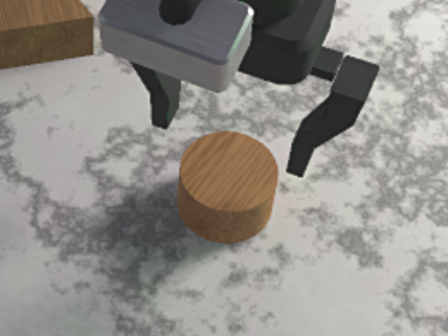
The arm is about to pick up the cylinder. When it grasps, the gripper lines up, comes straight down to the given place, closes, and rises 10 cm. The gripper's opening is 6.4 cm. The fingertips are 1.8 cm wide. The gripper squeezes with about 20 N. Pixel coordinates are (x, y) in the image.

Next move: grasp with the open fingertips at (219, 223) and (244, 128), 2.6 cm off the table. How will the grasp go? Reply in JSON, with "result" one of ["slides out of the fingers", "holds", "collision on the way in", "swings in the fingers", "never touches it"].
{"result": "holds"}
